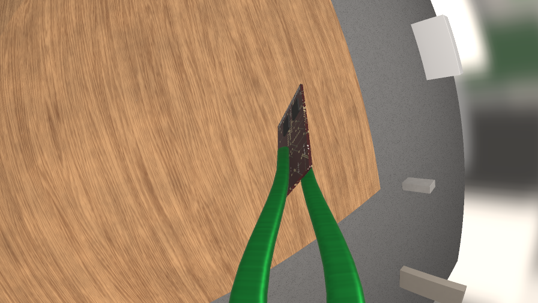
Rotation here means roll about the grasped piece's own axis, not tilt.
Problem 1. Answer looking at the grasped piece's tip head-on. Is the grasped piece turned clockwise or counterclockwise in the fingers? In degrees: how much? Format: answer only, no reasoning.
Counterclockwise, 25.2°

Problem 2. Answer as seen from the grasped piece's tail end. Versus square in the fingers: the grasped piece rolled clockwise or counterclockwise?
Clockwise

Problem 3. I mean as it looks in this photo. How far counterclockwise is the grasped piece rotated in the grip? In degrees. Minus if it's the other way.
-25.2

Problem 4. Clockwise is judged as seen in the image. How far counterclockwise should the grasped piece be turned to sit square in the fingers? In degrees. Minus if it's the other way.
25.2
